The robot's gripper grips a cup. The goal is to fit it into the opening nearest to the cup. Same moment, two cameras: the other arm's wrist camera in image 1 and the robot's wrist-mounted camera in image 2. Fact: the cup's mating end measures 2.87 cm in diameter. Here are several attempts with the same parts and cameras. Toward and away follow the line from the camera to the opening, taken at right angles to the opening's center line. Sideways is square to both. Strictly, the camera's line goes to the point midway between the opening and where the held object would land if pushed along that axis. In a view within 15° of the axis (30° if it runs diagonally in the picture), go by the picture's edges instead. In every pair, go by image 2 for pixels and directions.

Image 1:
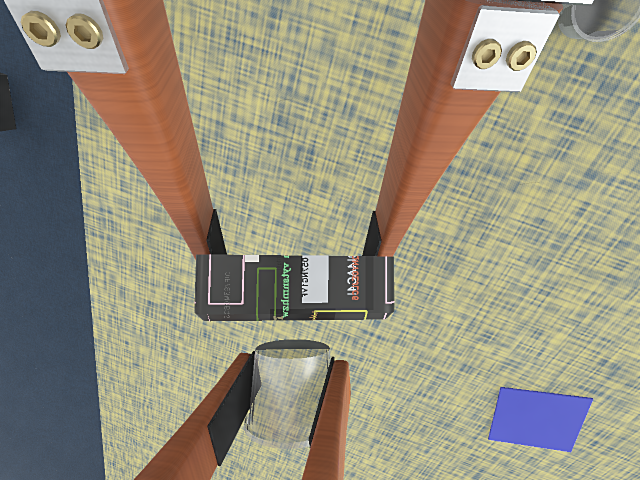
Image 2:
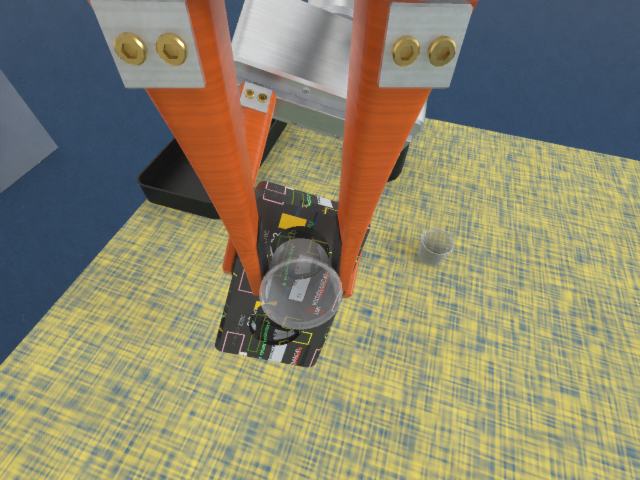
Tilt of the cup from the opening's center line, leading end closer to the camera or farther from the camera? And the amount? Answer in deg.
0.0°

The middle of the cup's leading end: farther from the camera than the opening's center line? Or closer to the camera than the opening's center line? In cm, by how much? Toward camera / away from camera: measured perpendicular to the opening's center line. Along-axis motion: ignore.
Closer, 0.12 cm

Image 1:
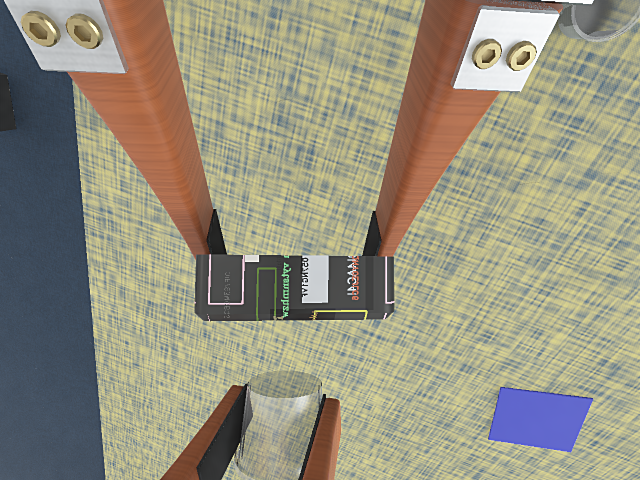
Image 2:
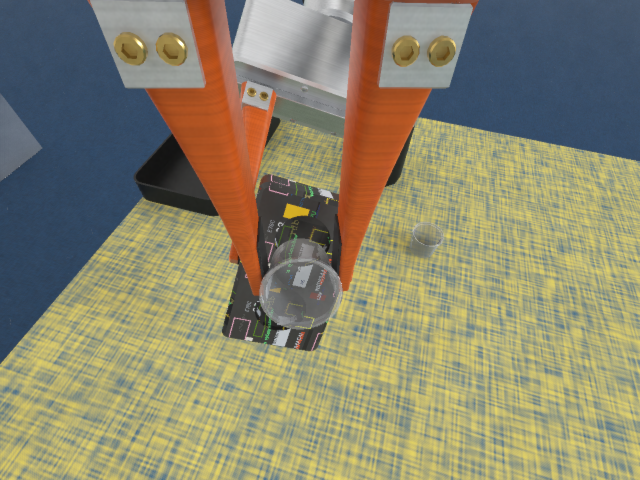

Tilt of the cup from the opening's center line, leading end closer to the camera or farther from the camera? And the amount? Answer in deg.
Farther, 0.2°

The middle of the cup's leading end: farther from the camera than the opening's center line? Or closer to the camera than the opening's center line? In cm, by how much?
Closer, 0.08 cm

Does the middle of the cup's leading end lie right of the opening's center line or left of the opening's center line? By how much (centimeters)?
Left, 0.30 cm

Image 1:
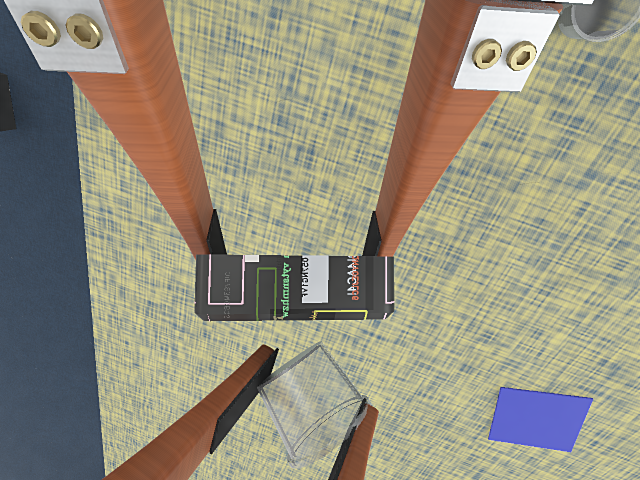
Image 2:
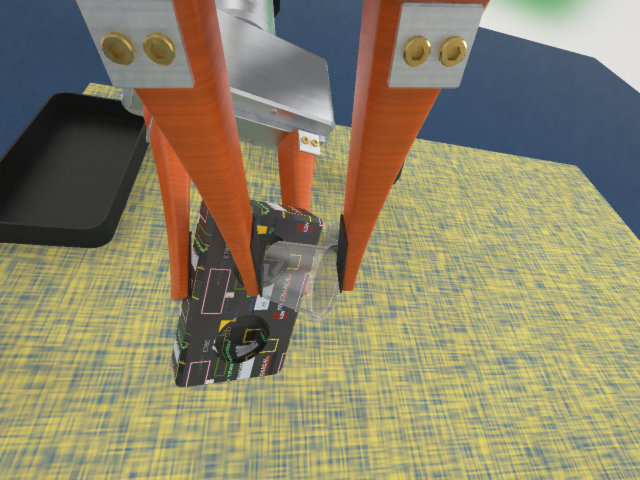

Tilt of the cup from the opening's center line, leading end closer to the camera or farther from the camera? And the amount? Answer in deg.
Closer, 20.1°

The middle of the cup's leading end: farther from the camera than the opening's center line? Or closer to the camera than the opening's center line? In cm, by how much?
Closer, 0.37 cm

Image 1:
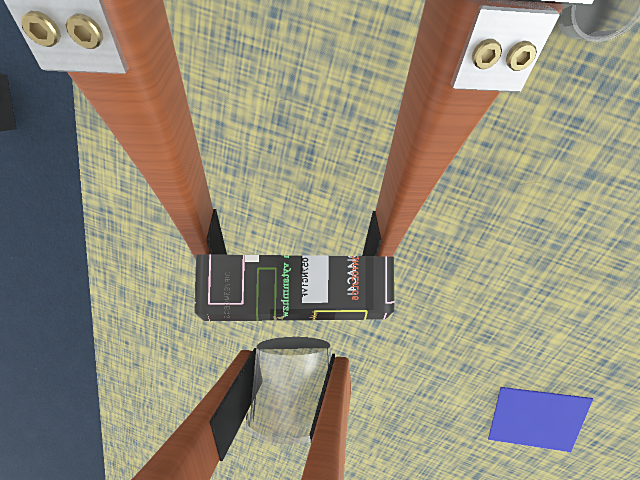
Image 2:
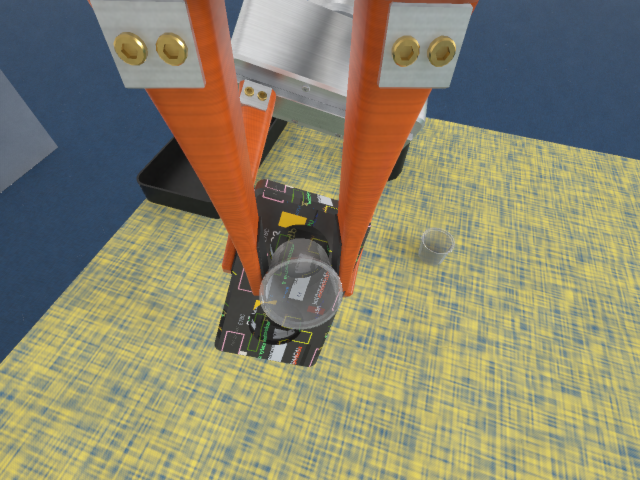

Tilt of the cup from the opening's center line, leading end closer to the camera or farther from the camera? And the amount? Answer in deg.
0.0°

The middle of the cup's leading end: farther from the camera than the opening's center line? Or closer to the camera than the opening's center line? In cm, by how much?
0.00 cm

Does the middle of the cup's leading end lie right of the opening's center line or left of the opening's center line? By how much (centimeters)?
0.00 cm

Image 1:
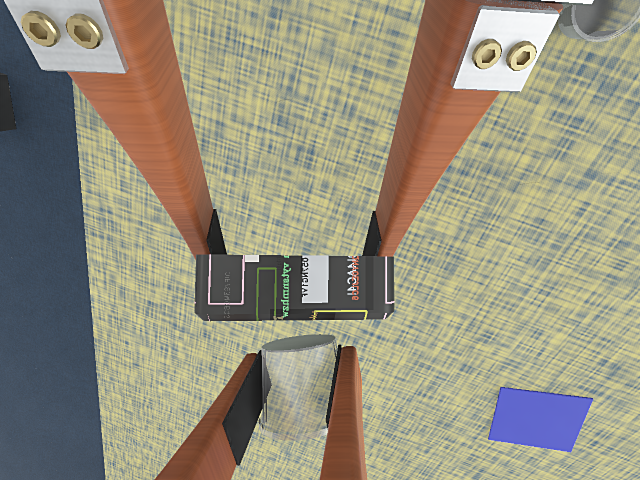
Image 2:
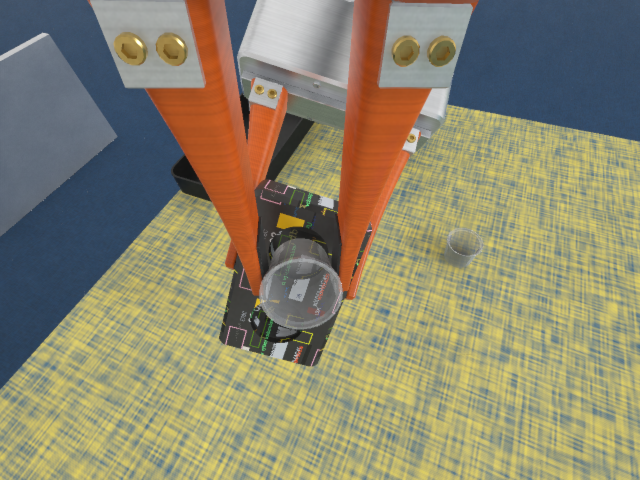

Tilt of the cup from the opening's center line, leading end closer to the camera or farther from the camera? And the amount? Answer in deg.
Farther, 3.4°

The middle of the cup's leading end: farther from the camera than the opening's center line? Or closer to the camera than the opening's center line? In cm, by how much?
Closer, 0.13 cm

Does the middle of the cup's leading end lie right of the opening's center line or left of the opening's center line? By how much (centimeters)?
Right, 0.21 cm
